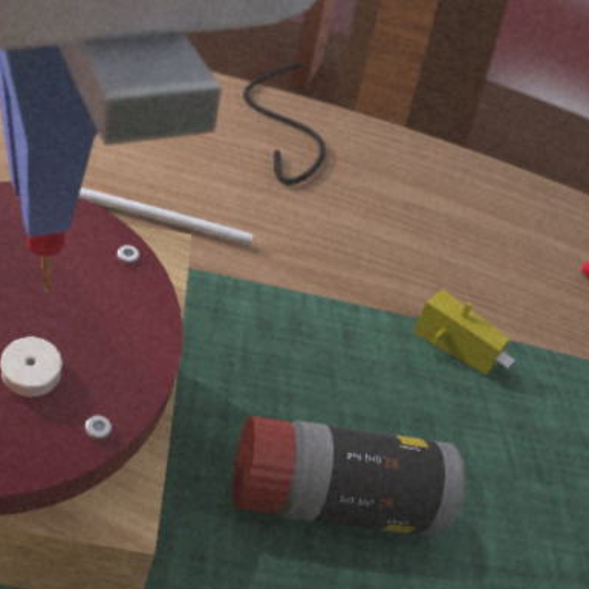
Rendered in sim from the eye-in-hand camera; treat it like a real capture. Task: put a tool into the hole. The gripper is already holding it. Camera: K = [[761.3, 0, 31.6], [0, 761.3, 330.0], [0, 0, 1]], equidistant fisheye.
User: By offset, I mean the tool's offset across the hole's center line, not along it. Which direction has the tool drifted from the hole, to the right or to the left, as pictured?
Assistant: It has drifted to the right.
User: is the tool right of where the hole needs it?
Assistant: yes
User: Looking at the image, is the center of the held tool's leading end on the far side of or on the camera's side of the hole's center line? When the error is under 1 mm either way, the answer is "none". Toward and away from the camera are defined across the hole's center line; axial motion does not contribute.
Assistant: far side
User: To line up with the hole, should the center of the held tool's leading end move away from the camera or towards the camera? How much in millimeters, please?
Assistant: towards, 3 mm
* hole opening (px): (31, 361)
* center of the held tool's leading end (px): (46, 291)
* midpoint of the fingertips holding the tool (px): (39, 207)
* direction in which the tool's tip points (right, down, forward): [0.02, 0.61, 0.79]
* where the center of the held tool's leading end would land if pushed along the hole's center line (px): (44, 352)
